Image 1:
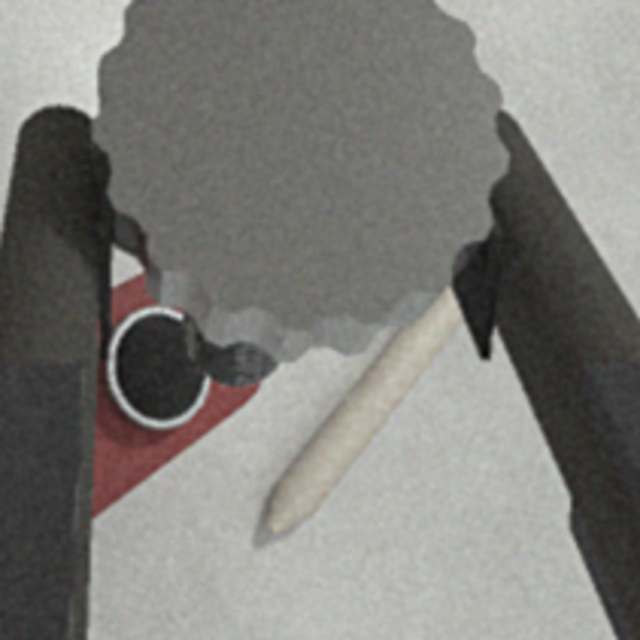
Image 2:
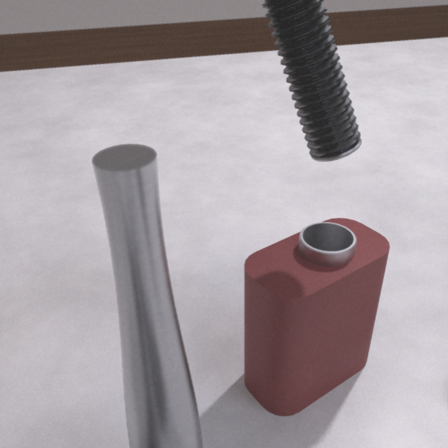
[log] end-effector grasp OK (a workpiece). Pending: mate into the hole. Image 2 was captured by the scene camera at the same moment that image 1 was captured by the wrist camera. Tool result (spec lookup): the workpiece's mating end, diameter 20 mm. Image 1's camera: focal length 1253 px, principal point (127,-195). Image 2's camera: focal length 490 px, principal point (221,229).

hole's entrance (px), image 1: (160,366)
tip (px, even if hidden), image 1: (235,331)
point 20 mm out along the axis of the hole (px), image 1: (197,354)
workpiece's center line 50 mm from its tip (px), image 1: (258,251)
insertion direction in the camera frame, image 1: [-0.34, 0.48, 0.81]
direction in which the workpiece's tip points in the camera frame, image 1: [0.00, 0.58, 0.81]
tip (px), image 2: (336,149)
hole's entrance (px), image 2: (327,236)
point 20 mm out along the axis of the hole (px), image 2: (332,194)
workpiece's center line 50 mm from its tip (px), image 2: (296,14)
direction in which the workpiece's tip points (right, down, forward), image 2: [0.37, 0.81, 0.45]
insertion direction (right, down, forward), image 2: [0.03, 0.83, 0.55]
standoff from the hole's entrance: 38 mm
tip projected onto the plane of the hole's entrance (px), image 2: (326,234)
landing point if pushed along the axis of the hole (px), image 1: (160,356)
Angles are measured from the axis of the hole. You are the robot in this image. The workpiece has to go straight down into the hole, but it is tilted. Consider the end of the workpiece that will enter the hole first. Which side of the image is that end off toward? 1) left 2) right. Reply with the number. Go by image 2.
2
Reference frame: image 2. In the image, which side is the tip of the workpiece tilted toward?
Right
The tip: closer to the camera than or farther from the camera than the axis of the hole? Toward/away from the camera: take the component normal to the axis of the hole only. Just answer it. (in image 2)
farther
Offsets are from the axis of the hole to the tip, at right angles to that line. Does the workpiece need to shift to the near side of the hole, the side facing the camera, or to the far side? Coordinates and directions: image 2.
near
